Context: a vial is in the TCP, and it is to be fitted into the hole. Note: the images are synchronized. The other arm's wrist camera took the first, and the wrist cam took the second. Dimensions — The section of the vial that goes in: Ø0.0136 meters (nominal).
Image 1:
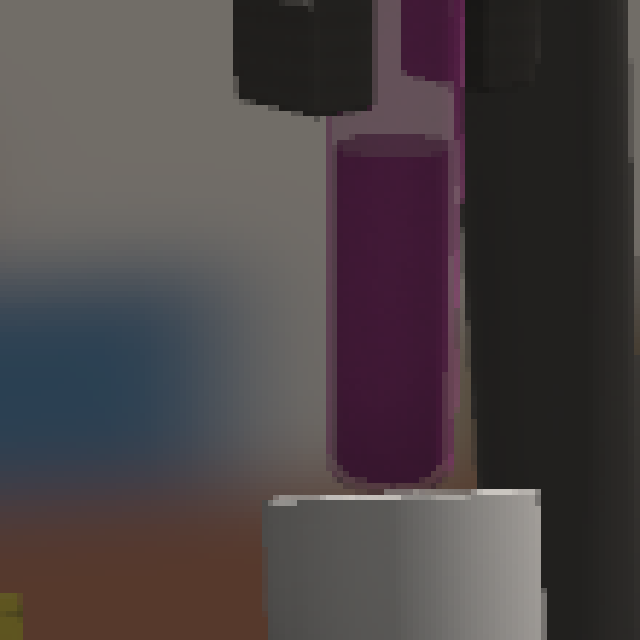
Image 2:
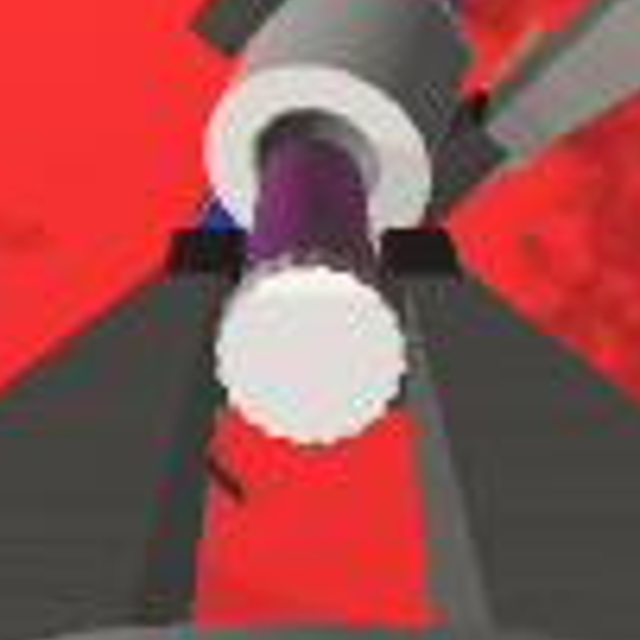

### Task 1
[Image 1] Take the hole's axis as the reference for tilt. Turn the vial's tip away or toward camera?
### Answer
toward
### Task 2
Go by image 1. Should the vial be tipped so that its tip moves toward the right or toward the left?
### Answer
Its tip should move toward the right.
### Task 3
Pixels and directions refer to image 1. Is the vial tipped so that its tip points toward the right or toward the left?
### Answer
Its tip points toward the left.
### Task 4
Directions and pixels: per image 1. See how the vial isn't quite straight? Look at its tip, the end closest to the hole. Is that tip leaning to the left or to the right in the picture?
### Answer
Left
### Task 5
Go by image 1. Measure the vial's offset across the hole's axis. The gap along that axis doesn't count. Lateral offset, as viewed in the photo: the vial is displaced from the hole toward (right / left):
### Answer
Left
